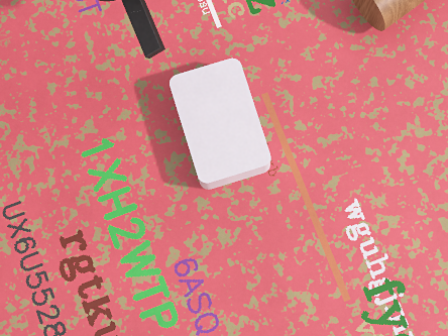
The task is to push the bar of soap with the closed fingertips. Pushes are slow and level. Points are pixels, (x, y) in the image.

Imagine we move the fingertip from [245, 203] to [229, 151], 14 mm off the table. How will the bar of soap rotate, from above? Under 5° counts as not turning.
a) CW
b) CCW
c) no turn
c
